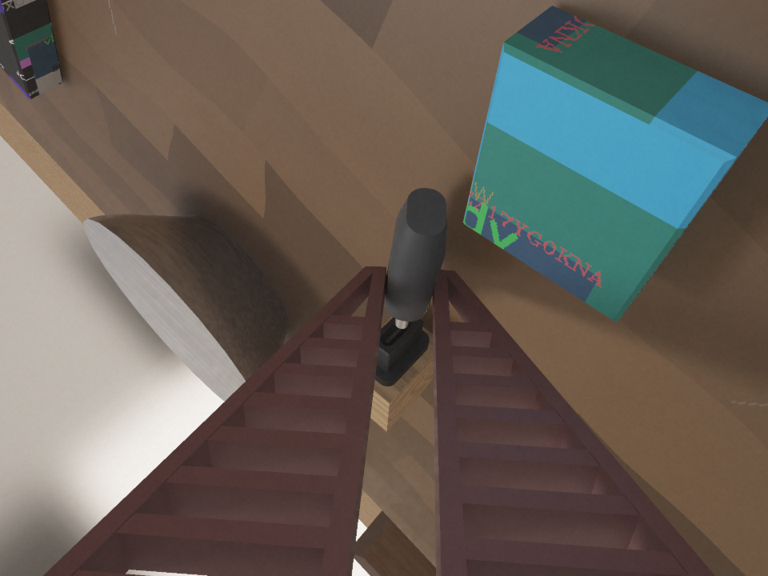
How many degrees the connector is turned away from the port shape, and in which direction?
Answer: 37° counterclockwise
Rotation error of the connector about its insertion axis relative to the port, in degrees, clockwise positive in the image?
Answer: -37
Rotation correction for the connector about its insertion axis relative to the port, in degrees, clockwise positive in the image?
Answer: +37
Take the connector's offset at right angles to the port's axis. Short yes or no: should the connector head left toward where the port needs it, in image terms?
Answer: Yes
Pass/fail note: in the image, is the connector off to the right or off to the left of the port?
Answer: Off to the right
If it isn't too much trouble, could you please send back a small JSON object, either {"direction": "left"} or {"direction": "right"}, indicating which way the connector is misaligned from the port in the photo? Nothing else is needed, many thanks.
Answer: {"direction": "right"}
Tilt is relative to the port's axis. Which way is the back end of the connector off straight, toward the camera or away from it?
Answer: Toward the camera, by 3°.
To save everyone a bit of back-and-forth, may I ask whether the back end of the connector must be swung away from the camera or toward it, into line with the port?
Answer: Away
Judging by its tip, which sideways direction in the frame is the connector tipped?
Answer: Left
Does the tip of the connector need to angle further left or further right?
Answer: Further right
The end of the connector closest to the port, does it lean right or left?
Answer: It leans left.
